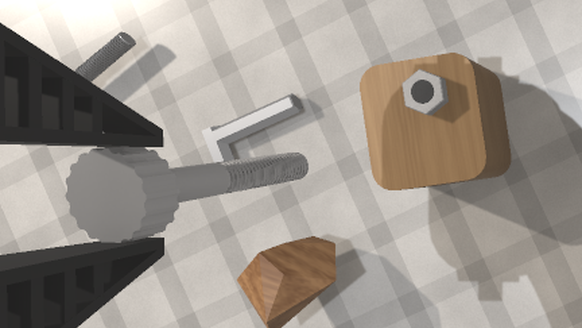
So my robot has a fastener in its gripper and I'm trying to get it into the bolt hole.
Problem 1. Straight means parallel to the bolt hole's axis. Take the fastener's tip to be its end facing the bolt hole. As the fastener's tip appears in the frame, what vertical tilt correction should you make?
Tip tilted down

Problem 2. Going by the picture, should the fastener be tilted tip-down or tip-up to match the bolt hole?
tip-down

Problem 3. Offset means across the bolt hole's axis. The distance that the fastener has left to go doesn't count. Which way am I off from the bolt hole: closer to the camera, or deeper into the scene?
Deeper into the scene.

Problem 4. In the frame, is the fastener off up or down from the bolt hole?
down

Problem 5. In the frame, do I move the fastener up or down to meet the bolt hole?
up

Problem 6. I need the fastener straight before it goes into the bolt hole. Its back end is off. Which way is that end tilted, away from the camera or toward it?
Away from the camera.

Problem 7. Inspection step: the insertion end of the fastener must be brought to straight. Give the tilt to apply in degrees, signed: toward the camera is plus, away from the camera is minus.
-6°
